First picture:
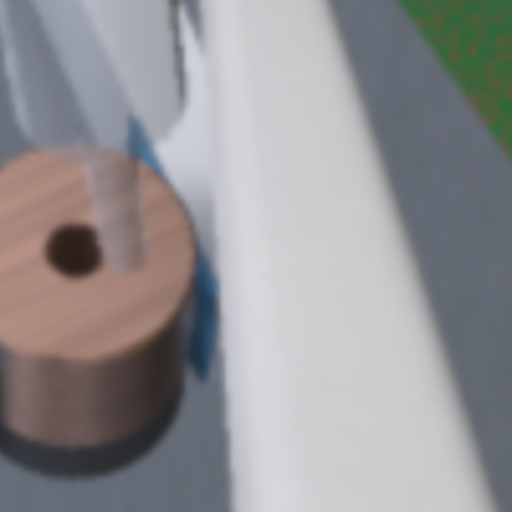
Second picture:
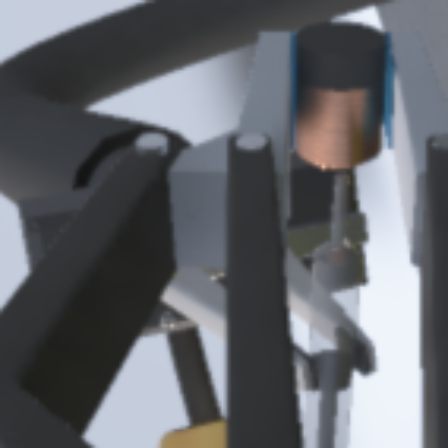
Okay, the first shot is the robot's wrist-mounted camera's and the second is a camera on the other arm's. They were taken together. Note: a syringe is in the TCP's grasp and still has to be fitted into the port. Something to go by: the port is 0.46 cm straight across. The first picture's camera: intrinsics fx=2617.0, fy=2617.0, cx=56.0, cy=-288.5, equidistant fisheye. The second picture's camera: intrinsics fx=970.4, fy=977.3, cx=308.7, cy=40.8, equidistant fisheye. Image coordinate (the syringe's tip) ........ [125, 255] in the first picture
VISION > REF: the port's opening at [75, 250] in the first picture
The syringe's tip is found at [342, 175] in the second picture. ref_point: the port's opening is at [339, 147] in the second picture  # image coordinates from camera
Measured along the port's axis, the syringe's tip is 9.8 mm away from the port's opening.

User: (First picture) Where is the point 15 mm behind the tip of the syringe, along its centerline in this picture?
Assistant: [106, 128]
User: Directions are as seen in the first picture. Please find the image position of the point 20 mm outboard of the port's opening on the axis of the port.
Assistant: [77, 119]
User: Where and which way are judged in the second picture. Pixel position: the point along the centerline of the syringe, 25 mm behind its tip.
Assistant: [336, 280]
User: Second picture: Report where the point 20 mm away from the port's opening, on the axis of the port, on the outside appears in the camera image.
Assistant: [337, 230]
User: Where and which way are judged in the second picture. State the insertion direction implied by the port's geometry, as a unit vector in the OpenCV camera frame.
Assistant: [0.00, -0.93, -0.37]
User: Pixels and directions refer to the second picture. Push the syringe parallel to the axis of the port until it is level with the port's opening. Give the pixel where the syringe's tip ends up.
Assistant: [343, 134]
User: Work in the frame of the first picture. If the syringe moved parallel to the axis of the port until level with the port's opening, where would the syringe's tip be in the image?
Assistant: [122, 313]
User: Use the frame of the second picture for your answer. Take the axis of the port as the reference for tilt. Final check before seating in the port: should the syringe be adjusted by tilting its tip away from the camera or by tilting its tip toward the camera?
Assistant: It should be adjusted by tilting its tip 9° toward the camera.
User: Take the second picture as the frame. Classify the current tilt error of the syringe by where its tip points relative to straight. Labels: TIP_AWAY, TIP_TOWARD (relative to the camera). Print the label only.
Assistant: TIP_AWAY
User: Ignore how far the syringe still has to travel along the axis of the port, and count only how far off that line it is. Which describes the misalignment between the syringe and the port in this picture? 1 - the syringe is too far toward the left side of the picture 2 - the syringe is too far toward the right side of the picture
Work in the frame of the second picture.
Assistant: 2
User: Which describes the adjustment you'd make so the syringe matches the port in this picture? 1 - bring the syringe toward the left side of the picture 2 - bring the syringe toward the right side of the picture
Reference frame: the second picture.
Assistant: 1
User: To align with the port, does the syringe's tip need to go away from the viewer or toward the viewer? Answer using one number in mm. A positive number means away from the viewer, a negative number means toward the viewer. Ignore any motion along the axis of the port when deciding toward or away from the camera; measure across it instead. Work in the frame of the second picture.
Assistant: -5.9
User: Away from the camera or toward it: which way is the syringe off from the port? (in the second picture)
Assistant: away
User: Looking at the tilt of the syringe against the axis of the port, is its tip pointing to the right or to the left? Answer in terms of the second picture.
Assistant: right
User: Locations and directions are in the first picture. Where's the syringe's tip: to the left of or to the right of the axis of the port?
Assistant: right
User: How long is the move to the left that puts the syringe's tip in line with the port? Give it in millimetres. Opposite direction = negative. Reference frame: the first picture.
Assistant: 3.5
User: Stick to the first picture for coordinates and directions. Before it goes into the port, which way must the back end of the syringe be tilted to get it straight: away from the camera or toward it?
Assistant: The back end must be tilted 7° toward the camera.
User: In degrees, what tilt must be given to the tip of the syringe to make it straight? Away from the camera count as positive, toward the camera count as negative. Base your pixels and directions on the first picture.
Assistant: +7°
